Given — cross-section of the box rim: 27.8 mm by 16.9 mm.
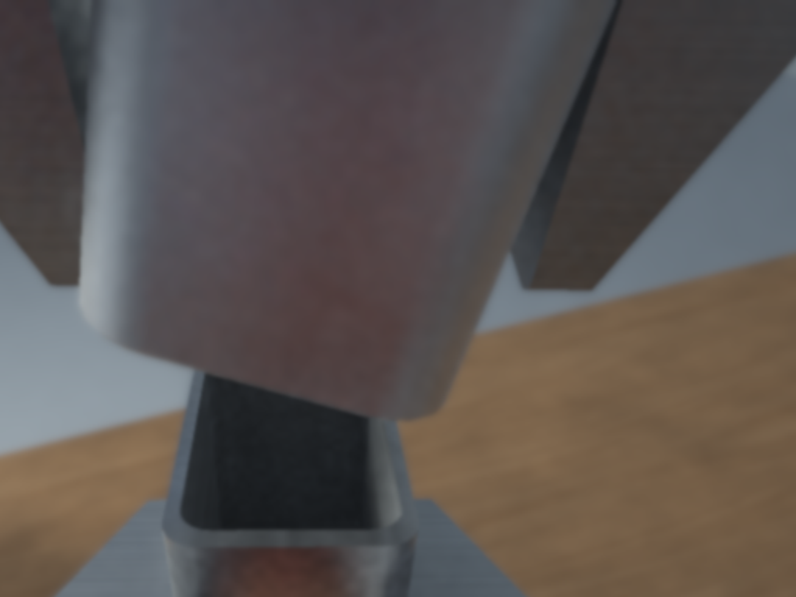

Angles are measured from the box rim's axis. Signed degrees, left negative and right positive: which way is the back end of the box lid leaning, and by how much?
+13.5°
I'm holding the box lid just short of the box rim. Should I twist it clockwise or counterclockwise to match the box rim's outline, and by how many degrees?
Counterclockwise, 6.2 degrees.
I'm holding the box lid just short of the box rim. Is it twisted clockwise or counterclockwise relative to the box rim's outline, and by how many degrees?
Clockwise, 6.2 degrees.
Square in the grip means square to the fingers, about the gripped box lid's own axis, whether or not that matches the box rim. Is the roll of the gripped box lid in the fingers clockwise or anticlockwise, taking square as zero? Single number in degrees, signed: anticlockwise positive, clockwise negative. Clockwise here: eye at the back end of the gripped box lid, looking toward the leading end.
-6.2
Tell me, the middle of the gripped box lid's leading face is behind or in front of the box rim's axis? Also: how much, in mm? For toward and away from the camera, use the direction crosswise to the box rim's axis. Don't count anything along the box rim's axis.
behind, 2.8 mm
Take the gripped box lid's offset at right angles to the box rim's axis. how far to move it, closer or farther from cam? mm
closer, 2.8 mm
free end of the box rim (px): (290, 429)
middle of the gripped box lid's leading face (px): (289, 282)
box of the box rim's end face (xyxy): [156, 349, 424, 547]
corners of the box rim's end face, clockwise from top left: (197, 349), (381, 350), (424, 545), (156, 547)
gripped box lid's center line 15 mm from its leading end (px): (348, 27)
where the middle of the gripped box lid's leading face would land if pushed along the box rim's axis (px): (290, 411)
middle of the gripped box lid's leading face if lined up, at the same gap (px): (289, 298)
